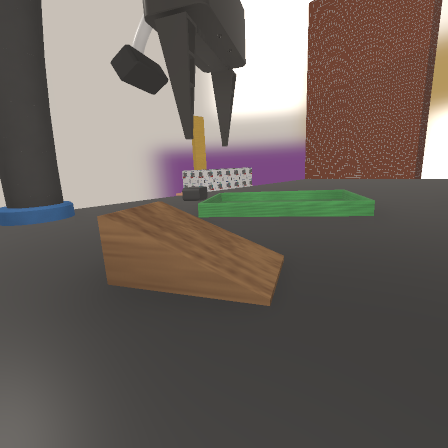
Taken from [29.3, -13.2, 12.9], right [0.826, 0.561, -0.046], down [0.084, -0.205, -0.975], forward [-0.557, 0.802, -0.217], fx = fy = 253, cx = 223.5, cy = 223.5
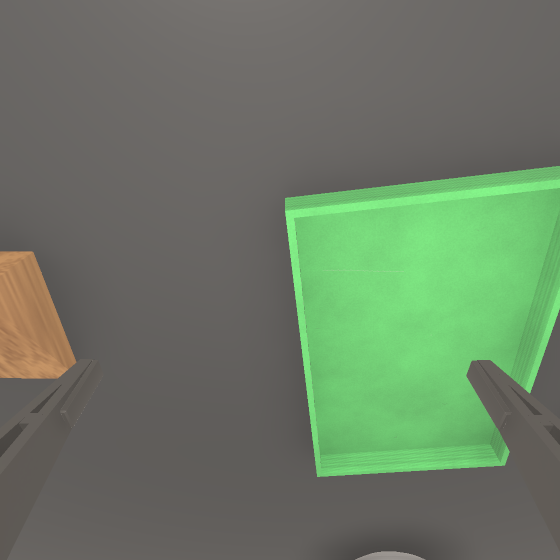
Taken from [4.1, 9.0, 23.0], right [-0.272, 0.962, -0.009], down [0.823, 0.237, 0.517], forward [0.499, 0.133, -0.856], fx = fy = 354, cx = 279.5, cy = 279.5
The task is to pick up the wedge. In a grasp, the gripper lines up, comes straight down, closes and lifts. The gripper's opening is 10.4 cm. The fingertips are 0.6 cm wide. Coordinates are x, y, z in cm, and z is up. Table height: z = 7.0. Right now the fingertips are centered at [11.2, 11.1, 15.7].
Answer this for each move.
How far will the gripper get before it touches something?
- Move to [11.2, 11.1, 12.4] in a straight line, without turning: All the way
